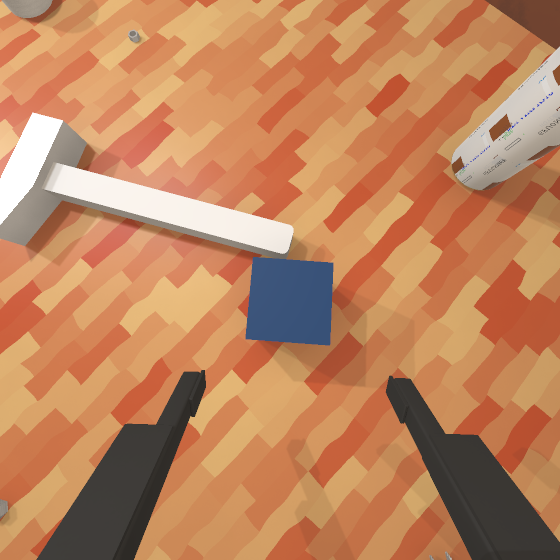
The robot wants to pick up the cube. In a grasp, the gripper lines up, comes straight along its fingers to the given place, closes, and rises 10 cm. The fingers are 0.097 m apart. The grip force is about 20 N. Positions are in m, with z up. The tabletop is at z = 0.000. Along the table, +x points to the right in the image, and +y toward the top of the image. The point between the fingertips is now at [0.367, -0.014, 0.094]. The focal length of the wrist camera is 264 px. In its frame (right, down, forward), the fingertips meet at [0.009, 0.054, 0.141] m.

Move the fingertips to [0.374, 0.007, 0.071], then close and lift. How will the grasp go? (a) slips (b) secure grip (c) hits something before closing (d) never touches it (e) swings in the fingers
d

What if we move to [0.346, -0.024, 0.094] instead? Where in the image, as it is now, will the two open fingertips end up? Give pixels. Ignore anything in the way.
[163, 398] and [347, 404]

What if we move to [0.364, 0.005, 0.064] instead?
[214, 338] and [361, 342]

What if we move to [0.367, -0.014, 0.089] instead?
[208, 375] and [383, 381]

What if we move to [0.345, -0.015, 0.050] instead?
[191, 366] and [330, 370]

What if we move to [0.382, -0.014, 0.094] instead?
[233, 379] and [415, 384]

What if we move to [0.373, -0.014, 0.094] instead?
[216, 378] and [397, 383]

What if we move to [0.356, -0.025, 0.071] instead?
[196, 388] and [353, 393]

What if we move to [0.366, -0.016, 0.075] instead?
[212, 374] and [371, 379]
